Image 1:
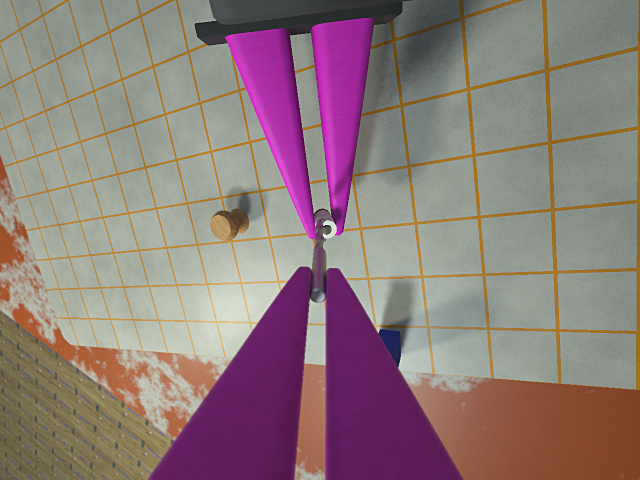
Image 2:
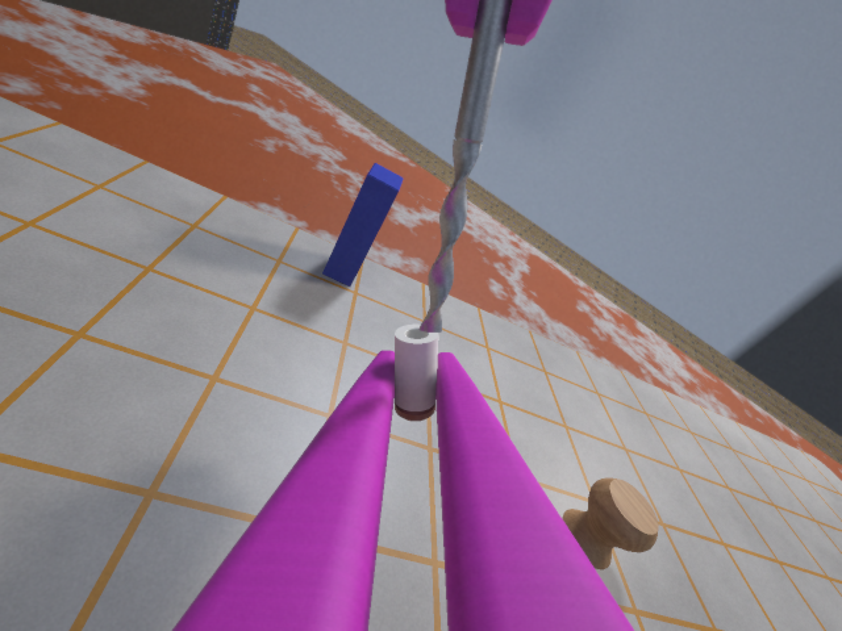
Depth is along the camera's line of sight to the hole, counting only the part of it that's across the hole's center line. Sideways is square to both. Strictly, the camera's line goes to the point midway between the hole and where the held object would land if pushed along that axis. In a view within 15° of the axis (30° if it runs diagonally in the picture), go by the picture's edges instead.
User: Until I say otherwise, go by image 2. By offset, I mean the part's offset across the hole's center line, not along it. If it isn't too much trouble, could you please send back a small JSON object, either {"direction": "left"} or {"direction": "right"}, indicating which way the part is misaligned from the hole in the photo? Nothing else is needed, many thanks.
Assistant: {"direction": "right"}
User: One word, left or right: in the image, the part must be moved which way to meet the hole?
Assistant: left
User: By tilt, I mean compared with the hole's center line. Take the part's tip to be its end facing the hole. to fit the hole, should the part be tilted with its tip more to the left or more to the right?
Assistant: right
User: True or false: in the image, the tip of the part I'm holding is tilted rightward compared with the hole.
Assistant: False
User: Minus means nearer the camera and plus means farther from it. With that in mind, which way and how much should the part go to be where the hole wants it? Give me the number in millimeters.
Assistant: +7.5 mm
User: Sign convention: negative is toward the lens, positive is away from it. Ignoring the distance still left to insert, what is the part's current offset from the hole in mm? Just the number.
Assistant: -7.5
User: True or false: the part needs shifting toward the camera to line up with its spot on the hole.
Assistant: False
